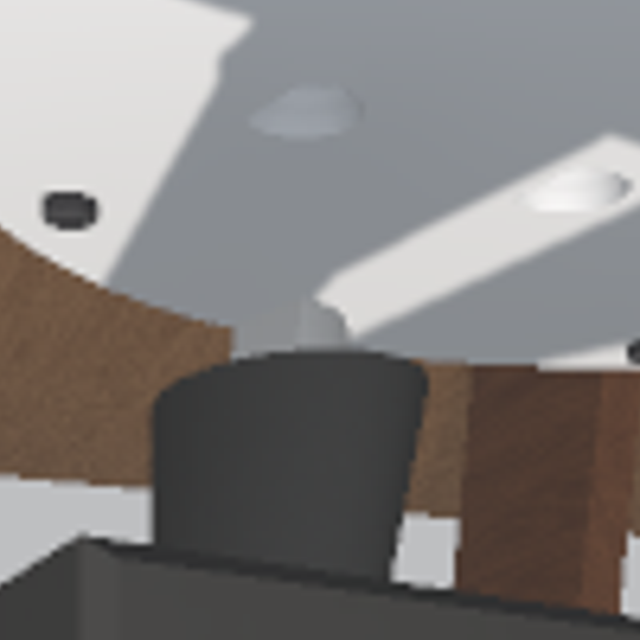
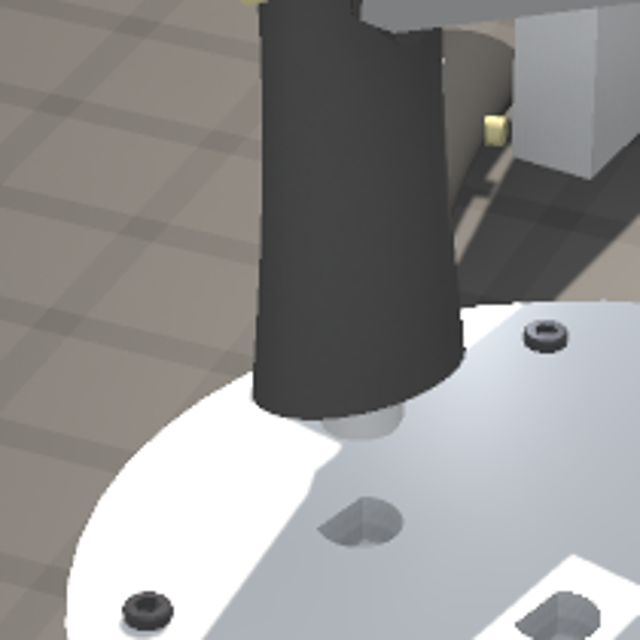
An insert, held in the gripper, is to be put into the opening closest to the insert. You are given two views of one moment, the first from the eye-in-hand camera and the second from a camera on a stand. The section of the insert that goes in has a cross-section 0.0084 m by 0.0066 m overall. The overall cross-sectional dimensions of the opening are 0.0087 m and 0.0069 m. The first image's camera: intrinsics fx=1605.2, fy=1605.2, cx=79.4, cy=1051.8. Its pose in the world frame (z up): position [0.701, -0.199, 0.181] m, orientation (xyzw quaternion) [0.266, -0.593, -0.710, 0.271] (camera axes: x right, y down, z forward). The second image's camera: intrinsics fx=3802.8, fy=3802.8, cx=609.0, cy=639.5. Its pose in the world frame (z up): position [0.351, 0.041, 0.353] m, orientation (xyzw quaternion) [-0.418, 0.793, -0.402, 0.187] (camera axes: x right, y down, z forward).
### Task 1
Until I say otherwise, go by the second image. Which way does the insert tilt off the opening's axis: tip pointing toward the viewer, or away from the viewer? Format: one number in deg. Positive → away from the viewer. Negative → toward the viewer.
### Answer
-5
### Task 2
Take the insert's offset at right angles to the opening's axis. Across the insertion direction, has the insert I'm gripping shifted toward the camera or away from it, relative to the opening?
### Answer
It has shifted toward the camera.
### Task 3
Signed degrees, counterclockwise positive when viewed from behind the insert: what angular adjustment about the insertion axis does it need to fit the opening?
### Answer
+10
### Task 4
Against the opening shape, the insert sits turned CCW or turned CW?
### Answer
CW
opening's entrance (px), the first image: x=302, y=111
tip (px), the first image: x=292, y=319
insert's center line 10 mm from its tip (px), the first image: x=277, y=462
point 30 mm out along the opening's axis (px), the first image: x=270, y=562
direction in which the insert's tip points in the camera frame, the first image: [0.10, -0.99, -0.07]
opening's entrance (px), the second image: x=359, y=521
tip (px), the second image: x=361, y=421
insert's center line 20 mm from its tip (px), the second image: x=356, y=234
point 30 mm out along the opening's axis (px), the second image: x=359, y=262
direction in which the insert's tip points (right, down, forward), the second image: [-0.02, 0.85, 0.53]
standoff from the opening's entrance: 13.1 mm
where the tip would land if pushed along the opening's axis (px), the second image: x=361, y=531
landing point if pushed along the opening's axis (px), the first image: x=306, y=121
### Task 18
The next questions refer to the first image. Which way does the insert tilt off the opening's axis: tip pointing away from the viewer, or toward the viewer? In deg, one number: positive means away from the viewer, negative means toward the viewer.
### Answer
+5
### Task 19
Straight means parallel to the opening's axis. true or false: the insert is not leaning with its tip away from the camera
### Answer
false
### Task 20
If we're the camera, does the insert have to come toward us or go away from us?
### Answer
toward us
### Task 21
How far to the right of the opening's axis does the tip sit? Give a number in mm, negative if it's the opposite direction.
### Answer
+0.3
